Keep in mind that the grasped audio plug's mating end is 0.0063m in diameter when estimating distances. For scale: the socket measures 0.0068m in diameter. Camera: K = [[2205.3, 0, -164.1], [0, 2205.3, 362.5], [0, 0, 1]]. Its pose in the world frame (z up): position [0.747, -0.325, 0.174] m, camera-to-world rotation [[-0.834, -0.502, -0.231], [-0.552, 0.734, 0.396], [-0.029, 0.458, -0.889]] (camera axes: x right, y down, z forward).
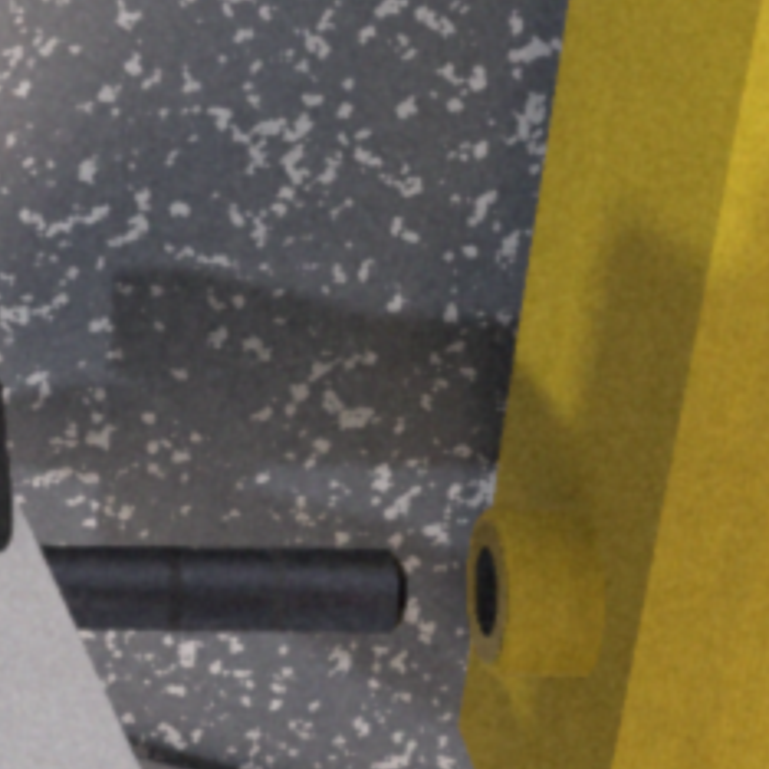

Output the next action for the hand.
It's lined up and straight, so guide it straight in.

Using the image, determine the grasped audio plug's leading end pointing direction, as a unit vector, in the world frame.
[-0.83, -0.55, 0.00]

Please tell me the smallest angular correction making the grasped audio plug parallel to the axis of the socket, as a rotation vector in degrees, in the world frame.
[0, 0, 0]

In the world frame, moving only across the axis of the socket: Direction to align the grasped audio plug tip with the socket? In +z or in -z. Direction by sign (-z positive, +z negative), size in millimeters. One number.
0.2

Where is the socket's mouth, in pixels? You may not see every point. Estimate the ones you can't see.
(486, 591)

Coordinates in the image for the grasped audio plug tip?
(400, 591)

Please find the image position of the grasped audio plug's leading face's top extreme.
(400, 561)

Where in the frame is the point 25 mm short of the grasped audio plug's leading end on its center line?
(62, 587)

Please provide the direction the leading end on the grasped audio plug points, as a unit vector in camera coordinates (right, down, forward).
[1.00, 0.01, -0.03]

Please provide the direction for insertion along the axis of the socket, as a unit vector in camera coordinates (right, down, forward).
[1.00, 0.01, -0.03]

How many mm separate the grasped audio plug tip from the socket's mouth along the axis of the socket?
6.3 mm

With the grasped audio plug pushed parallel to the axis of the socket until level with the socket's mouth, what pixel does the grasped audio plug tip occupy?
(486, 592)

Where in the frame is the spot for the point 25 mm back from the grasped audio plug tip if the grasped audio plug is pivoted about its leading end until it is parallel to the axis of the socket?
(62, 587)

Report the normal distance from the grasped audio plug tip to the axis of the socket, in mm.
0.2 mm
